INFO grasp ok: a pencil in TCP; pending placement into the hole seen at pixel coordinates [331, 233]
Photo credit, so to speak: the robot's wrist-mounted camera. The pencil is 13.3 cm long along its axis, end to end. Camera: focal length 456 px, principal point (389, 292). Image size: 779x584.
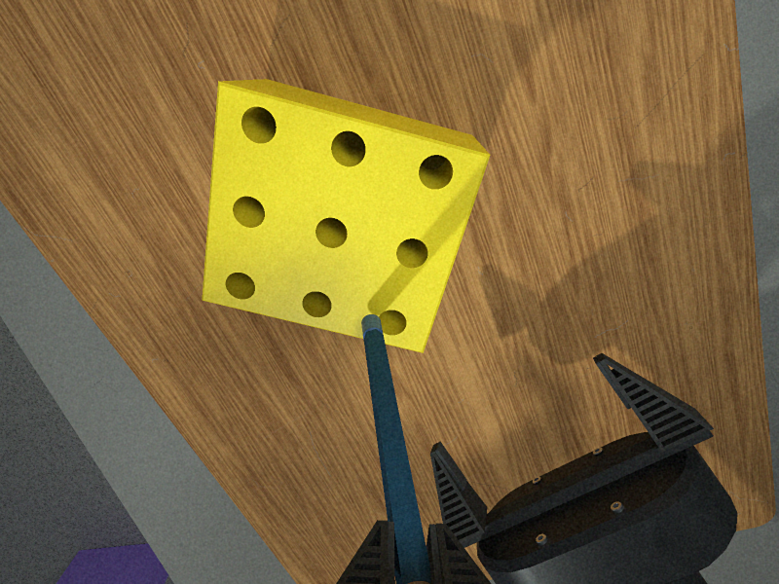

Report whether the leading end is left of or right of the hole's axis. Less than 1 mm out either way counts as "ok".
right
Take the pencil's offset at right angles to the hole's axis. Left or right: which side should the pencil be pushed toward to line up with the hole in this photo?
left
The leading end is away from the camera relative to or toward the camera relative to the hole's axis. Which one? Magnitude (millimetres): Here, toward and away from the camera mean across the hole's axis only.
34.0 mm away
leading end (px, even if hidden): (370, 321)
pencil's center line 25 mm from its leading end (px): (376, 352)
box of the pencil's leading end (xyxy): [363, 314, 378, 327]
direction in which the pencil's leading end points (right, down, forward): [-0.12, -0.48, 0.87]
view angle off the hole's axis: 21°
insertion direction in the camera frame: [0.05, -0.43, 0.90]
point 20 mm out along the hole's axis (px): (323, 248)
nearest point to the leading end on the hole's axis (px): (329, 237)
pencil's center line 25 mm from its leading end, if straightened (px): (365, 350)
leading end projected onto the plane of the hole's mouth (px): (371, 315)
